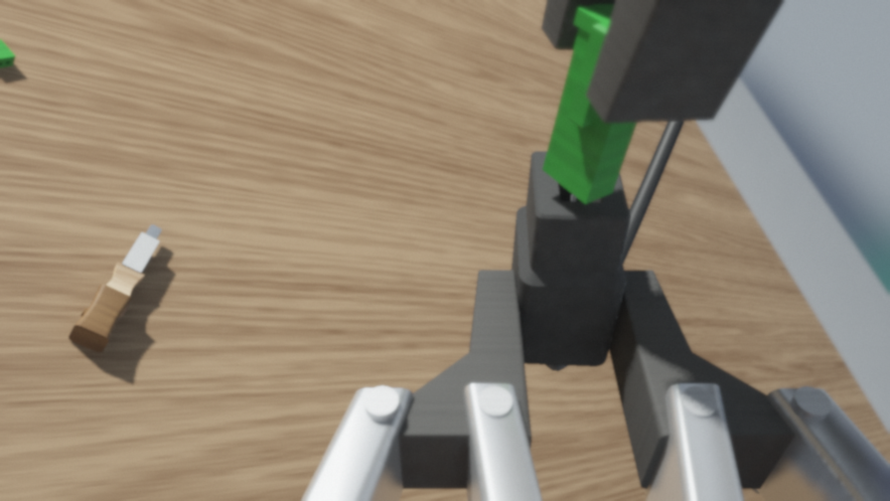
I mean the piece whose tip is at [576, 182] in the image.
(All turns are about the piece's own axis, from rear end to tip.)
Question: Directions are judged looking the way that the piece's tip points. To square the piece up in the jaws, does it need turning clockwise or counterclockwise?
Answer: Clockwise
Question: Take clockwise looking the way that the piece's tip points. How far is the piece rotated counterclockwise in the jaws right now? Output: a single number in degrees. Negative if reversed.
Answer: 22
